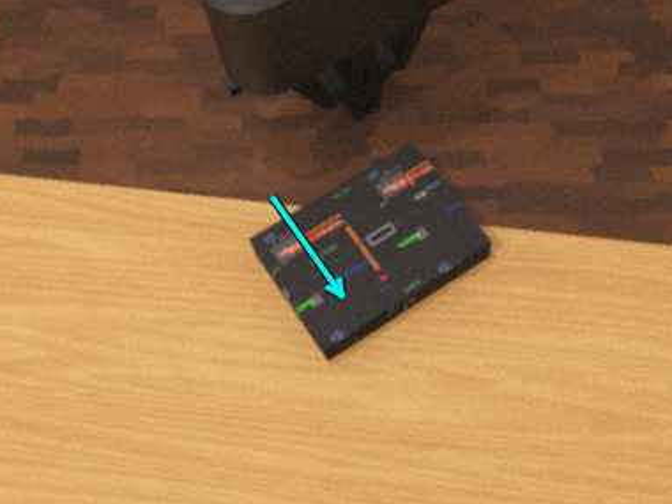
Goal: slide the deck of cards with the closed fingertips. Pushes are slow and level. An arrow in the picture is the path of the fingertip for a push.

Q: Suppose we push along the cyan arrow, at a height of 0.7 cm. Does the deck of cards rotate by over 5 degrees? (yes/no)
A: yes
